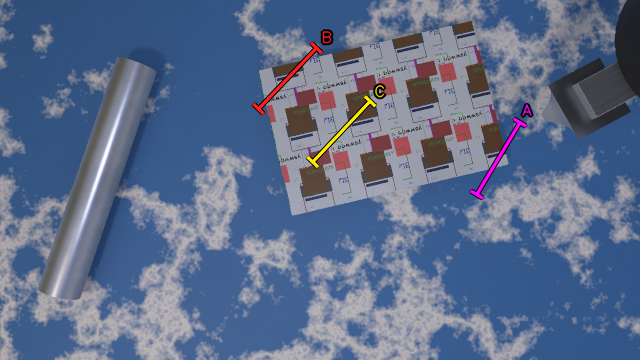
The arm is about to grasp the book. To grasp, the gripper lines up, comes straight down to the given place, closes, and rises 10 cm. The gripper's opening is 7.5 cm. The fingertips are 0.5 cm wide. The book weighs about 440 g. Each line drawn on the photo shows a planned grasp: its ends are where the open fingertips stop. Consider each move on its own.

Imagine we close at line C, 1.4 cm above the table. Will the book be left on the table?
Yes.

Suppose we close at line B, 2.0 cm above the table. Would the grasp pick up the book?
No.
